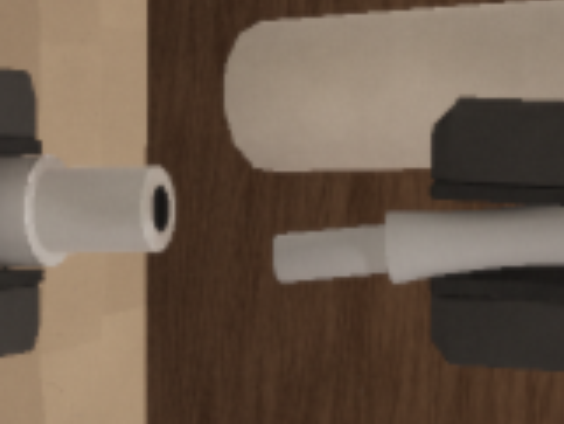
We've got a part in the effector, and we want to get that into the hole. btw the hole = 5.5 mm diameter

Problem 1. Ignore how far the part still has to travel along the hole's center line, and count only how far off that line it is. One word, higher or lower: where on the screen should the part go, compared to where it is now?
higher
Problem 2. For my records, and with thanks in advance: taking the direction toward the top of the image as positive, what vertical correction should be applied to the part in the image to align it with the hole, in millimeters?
+5.5 mm
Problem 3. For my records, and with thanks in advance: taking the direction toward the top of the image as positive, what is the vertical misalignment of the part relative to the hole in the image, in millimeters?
-5.5 mm
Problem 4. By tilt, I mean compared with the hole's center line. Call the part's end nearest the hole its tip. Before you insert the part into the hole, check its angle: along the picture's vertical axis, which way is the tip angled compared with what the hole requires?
Down
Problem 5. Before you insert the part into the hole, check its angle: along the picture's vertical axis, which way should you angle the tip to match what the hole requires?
Up
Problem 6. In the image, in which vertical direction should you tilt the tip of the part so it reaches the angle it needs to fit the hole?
Up
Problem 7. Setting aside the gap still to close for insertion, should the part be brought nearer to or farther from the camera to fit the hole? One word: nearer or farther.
farther
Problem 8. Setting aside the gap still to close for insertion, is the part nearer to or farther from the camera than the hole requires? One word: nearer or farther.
nearer
